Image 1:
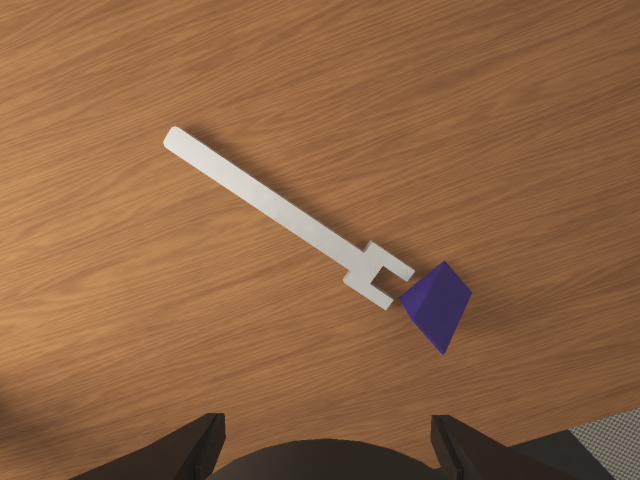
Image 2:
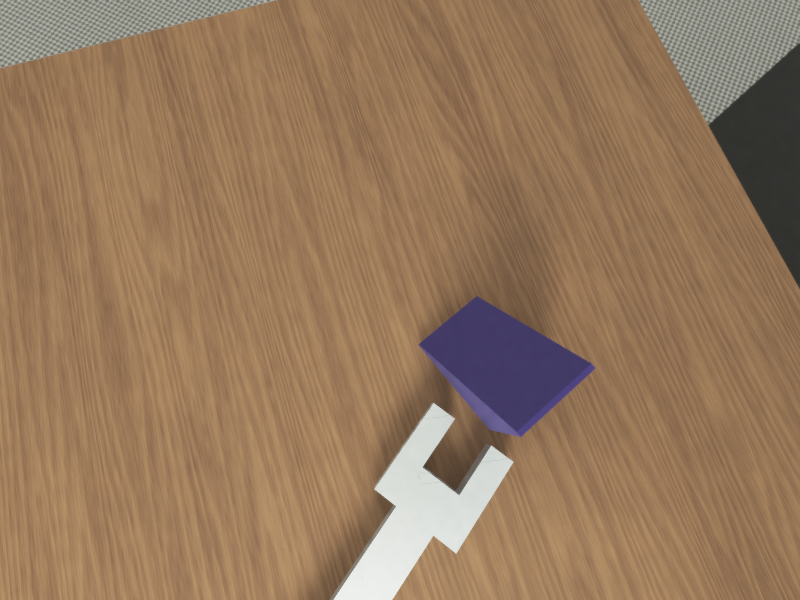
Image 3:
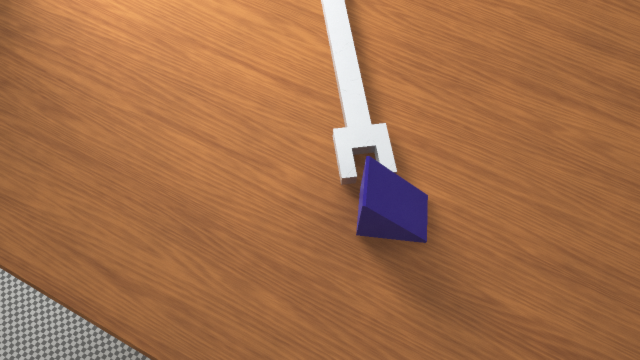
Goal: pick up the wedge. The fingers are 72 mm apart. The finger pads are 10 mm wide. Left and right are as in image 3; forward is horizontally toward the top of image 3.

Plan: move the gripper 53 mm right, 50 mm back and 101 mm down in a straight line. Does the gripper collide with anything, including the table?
No
